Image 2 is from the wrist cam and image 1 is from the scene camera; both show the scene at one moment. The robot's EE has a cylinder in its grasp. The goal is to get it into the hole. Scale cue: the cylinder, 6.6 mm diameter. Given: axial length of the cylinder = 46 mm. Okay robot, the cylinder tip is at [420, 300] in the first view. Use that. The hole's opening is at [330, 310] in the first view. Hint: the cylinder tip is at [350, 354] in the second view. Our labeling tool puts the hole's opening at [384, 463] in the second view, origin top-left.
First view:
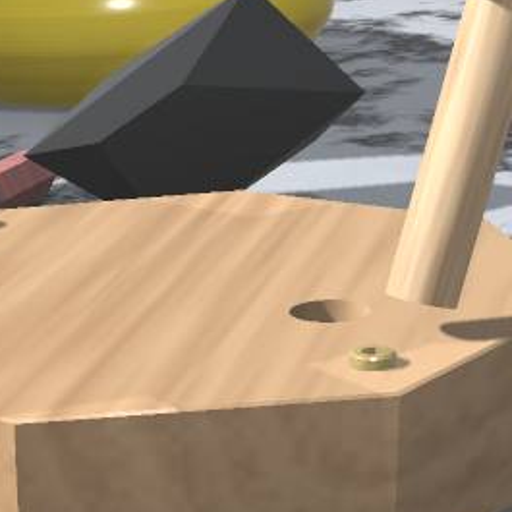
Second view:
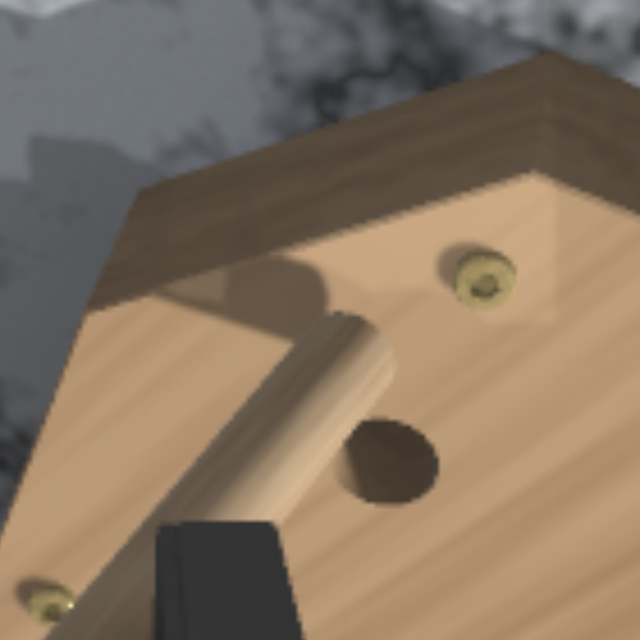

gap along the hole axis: 3.4 mm
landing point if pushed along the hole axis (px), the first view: [419, 335]
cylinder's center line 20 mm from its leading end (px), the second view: [213, 522]
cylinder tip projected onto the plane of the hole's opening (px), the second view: [357, 326]
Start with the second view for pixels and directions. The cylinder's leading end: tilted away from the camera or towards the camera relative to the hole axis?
towards
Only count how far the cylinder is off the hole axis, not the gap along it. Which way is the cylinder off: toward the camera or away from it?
Toward the camera, 11.1 mm.
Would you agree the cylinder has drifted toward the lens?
Yes
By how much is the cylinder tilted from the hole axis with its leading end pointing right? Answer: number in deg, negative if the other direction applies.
16.0
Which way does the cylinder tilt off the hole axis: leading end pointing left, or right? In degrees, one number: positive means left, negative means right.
-16.0
